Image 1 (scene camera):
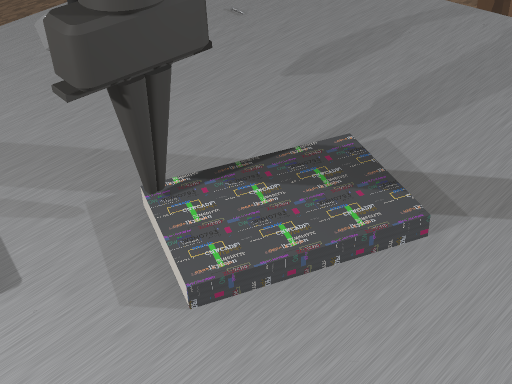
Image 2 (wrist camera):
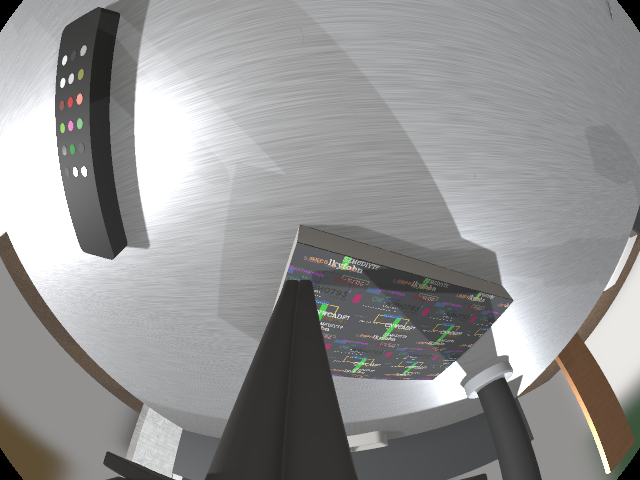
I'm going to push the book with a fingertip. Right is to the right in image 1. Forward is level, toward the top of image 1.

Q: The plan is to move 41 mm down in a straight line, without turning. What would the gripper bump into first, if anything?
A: The book
